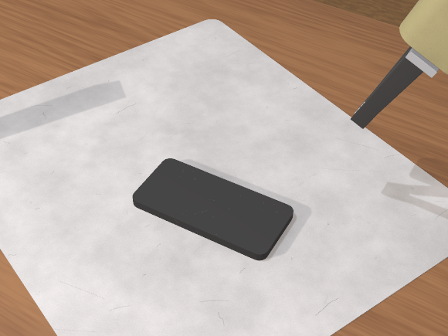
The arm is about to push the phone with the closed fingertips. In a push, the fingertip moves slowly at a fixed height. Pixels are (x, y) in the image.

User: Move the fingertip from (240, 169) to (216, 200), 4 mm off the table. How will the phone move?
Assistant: It slides along with almost no turn.
